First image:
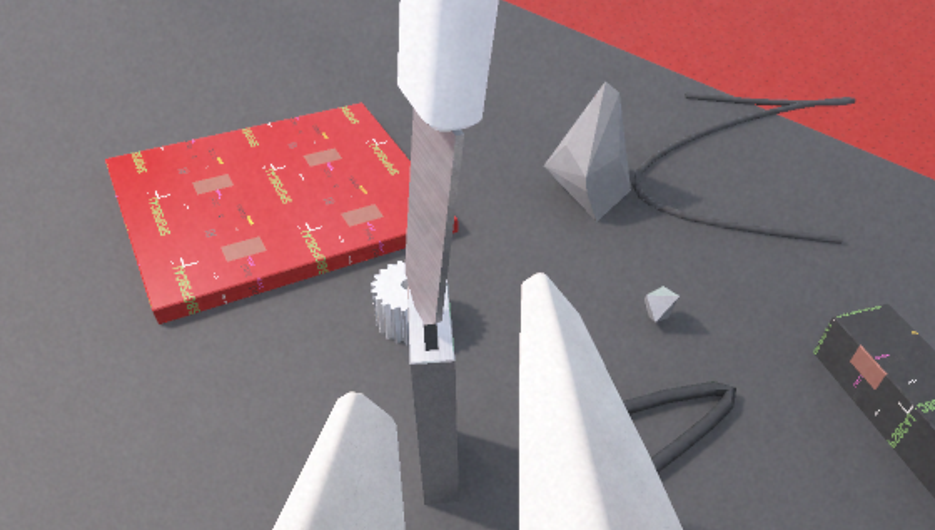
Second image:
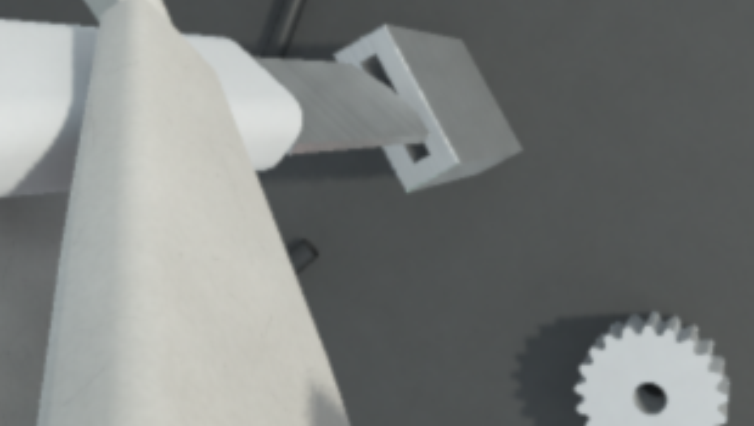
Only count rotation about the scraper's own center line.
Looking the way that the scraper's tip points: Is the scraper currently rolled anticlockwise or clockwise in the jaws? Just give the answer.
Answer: anticlockwise
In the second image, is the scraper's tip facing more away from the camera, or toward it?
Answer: away
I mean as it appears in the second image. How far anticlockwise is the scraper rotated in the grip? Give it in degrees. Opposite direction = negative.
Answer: 21
